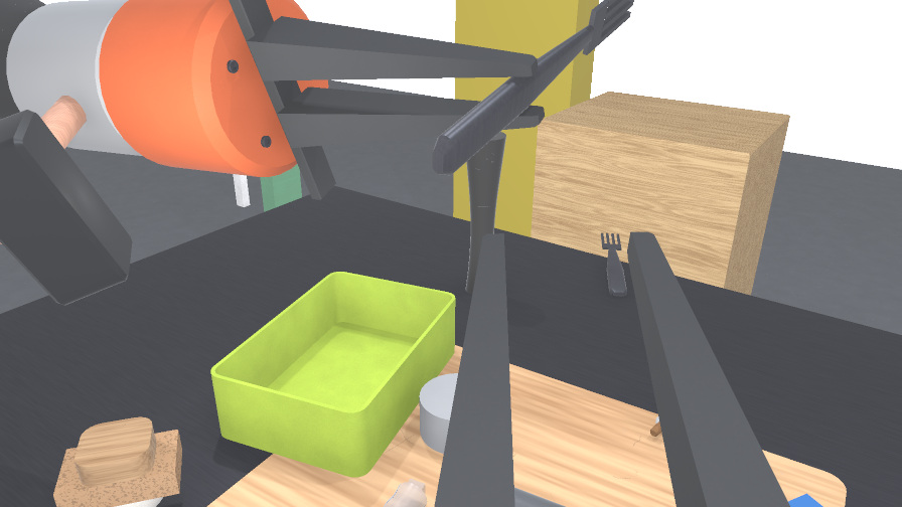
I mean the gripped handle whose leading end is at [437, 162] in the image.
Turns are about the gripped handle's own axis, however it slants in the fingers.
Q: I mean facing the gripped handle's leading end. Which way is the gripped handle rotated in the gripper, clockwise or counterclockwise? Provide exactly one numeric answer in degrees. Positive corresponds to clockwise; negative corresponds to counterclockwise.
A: +17

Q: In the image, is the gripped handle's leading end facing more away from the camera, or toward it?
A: Toward
